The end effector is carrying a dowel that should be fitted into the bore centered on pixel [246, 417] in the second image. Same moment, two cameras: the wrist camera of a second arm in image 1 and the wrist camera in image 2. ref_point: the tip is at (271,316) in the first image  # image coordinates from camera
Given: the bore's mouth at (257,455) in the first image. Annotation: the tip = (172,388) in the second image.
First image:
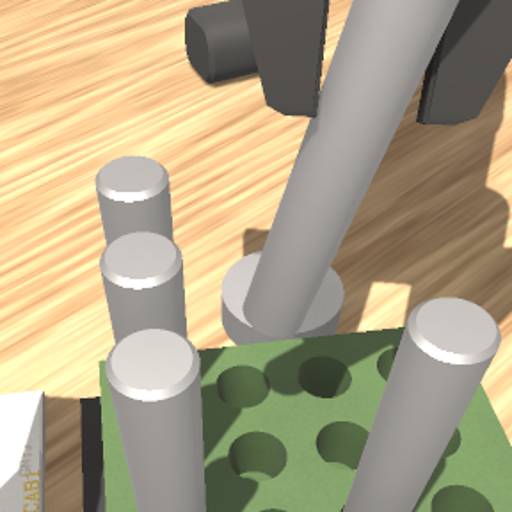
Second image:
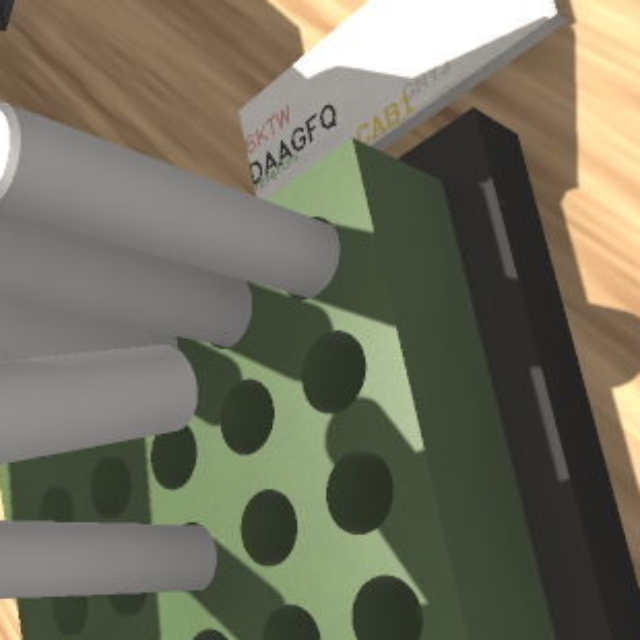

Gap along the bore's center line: 27.7 mm
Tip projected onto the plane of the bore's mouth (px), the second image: (307,409)

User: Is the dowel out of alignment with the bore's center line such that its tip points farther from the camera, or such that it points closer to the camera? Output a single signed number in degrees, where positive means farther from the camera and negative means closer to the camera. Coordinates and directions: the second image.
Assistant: 3

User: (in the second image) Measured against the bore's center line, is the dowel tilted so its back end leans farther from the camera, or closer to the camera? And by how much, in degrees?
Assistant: Closer, 3 degrees

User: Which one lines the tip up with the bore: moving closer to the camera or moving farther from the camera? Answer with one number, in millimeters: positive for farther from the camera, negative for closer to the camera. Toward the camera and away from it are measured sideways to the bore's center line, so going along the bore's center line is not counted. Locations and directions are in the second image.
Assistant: 13.1
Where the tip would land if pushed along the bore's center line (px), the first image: (263,405)
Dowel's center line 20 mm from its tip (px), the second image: (49,405)
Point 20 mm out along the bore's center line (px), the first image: (262,397)
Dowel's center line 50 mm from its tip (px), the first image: (387,40)
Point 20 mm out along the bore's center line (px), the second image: (152,404)

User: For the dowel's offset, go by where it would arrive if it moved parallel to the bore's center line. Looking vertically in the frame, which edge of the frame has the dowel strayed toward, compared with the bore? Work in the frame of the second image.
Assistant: The top edge

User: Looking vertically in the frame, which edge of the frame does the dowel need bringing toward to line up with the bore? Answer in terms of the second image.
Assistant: The bottom edge

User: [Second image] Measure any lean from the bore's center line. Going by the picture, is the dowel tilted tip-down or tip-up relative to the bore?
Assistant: tip-up

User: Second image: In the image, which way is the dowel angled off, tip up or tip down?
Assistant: Tip up
